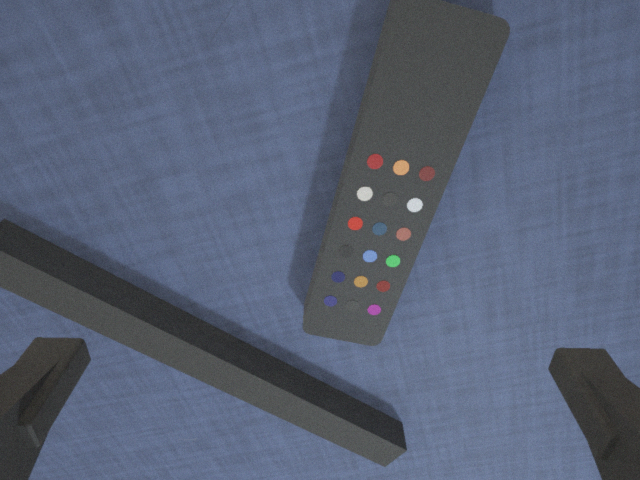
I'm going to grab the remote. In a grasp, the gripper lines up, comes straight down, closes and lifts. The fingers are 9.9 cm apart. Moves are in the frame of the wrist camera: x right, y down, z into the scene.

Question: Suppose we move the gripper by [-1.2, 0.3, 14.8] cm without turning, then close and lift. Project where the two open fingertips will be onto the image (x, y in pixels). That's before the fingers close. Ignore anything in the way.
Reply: [205, 288] and [390, 292]

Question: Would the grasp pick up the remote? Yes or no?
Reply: No

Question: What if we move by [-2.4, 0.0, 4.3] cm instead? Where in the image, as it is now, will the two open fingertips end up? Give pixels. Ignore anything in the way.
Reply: [79, 316] and [401, 322]

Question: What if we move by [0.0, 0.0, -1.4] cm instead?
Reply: [52, 366] and [587, 377]

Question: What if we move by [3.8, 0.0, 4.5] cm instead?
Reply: [283, 314] and [600, 321]

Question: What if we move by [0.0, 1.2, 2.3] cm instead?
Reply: [133, 371] and [506, 379]

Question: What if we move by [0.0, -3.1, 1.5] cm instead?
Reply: [119, 208] and [520, 215]

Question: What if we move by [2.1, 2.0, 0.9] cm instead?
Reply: [198, 424] and [621, 433]
